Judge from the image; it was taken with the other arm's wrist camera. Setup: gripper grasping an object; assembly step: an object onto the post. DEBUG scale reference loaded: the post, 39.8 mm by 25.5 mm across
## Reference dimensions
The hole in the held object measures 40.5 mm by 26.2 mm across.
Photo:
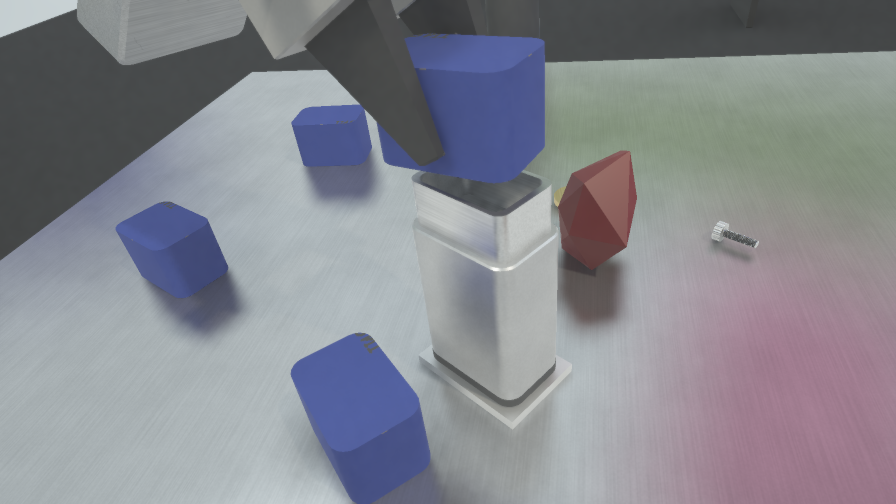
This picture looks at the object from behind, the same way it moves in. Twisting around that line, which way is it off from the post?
Counterclockwise.

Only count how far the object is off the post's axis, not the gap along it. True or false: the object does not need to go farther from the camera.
True

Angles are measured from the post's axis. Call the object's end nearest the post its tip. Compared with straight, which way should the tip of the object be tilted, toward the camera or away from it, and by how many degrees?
Away from the camera, 2°

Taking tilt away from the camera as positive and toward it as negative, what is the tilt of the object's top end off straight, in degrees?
+2°

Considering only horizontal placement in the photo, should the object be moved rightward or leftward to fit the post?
It should be moved rightward.

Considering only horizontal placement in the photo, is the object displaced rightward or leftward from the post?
It's displaced leftward.
